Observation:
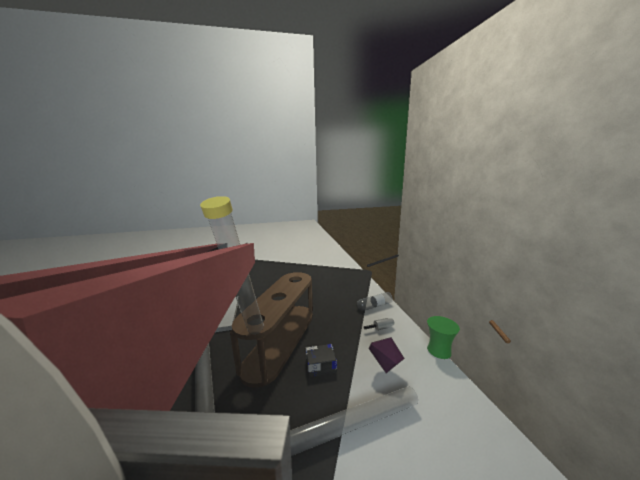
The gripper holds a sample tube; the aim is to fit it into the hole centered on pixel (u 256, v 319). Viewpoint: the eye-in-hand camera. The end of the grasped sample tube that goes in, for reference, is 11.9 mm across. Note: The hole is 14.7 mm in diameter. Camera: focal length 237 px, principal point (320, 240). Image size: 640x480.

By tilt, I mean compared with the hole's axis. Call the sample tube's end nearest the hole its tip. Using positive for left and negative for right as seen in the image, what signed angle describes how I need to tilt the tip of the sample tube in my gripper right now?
7°
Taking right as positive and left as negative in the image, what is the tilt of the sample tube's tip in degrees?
7°
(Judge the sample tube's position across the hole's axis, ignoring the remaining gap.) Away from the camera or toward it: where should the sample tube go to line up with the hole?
Away from it
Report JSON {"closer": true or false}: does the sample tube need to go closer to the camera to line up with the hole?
{"closer": false}
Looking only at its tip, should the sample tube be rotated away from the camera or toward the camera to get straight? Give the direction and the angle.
Toward the camera, 16°
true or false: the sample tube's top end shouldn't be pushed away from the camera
false
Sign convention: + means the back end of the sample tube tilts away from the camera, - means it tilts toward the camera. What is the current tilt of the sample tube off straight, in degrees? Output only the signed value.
-16
